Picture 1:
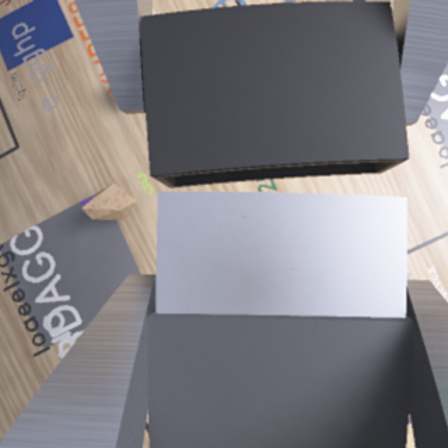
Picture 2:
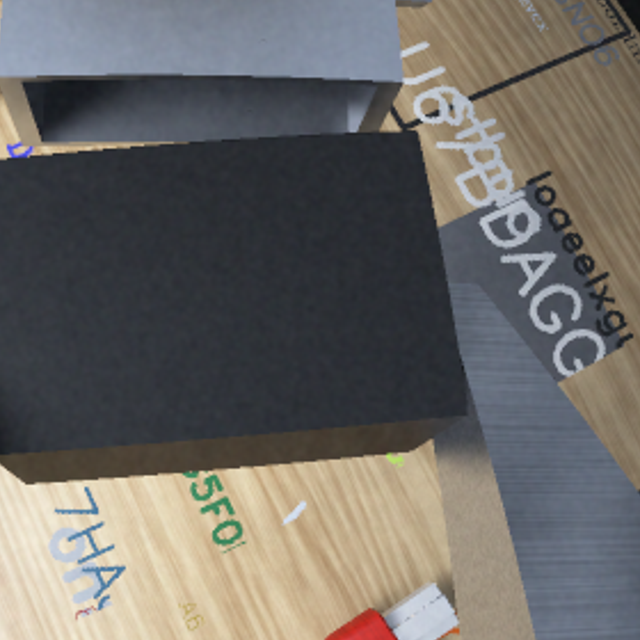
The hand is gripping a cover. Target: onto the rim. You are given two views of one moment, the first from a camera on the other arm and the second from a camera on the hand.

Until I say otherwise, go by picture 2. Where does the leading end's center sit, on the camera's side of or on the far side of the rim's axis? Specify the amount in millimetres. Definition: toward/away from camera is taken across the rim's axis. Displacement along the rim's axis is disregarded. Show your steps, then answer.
Picture 2: leading end at (199, 186), rim at (198, 113)
Picture 1: leading end at (278, 173), rim at (281, 200)
Let g be the gap along the axis, d the offset away from picture 2's camera, and s the offset to the right in picture 2
s ≈ 0.1 mm
In picture 2 it looks 8.6 mm out along the axis: 0.91 g + 0.42 d = 8.6
In picture 1 it looks 5.5 mm out along the axis: 0.99 g - 0.15 d + 0.01 s = 5.5
Solving: g = 6.5 mm, d = 6.4 mm
Final answer: 6.4 mm to the far side
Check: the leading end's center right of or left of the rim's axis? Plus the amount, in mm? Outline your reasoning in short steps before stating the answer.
Leading end at (199, 186), rim at (198, 113)
Gap along the axis ≈ 6.6 mm
Pushed straight on, it lands at (199, 135)
Its miss has a component of 0.9 px right
Scale that way ≈ 8.63 px/mm
Offset = 0.9 / 8.63 = 0.1 mm
Final answer: 0.1 mm right
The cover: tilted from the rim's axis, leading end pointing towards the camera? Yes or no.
No
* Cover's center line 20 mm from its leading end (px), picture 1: (270, 77)
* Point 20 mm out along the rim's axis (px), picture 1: (281, 99)
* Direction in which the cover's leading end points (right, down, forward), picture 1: [0.08, 0.98, 0.17]
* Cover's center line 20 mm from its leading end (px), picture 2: (216, 351)
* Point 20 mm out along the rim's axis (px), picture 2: (198, 284)
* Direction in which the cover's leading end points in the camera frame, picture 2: [-0.08, -0.97, 0.25]
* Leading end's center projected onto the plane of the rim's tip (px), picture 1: (278, 205)
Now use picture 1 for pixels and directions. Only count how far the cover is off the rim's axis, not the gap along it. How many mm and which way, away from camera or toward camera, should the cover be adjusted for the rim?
6.3 mm toward the camera.
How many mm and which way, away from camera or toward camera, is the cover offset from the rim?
6.3 mm away from the camera.
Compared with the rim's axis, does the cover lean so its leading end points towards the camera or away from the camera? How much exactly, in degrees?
5° away
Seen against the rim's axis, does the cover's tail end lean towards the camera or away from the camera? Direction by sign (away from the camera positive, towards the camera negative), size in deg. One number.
-5
